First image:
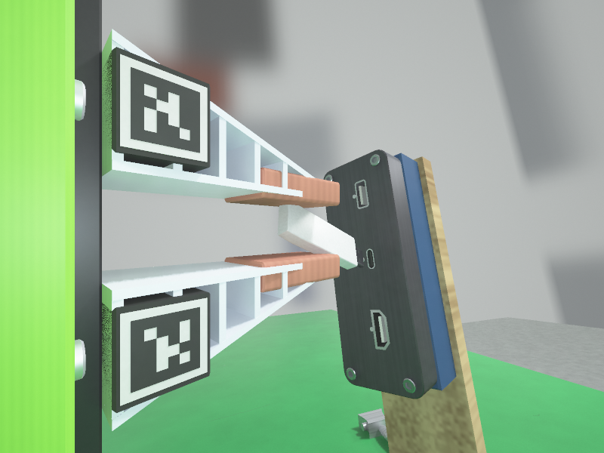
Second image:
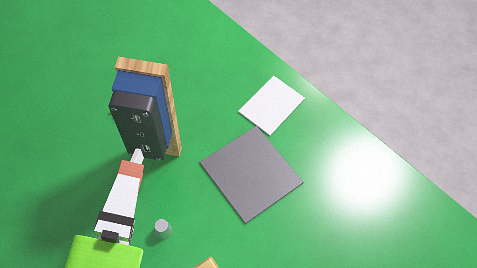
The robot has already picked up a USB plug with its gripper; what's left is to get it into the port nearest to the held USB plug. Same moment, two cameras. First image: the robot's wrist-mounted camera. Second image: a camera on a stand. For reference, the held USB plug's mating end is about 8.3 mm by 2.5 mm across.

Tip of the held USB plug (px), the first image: [361, 259]
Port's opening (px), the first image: [370, 258]
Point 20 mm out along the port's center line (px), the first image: [345, 259]
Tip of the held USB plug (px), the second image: [141, 147]
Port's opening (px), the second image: [142, 134]
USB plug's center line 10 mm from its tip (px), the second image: [138, 155]
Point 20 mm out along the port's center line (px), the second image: [136, 153]
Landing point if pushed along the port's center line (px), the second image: [145, 135]
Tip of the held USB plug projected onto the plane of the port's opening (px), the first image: [377, 258]

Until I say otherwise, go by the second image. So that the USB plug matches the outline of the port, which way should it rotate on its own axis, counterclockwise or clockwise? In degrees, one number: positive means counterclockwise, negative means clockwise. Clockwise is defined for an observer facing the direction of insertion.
-11

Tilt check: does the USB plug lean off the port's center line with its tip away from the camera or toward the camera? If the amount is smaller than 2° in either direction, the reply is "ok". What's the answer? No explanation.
Away

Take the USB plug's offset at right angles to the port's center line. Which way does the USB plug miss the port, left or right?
right

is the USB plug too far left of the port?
no

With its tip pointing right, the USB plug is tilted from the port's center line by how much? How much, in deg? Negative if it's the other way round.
5

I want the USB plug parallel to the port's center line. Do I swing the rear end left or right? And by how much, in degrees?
Right, 5°

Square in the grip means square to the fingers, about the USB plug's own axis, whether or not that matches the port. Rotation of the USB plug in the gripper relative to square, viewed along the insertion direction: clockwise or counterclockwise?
Counterclockwise

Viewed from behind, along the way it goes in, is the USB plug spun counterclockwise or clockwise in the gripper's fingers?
counterclockwise
